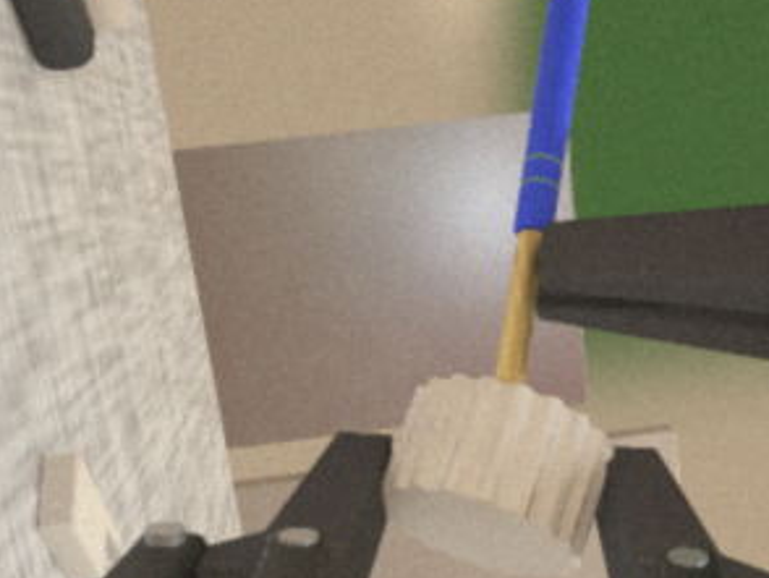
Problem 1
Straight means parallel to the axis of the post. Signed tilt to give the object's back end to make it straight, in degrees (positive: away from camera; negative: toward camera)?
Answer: +5°

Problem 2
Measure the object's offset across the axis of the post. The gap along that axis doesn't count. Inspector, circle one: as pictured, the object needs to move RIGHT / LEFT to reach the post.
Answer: Left

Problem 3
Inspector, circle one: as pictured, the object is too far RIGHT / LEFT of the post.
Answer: Right

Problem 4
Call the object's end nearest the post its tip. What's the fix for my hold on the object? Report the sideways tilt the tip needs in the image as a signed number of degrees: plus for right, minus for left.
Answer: -9°

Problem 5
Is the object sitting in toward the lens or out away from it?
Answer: in

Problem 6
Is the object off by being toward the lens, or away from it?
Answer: Toward the lens, 55.9 mm.
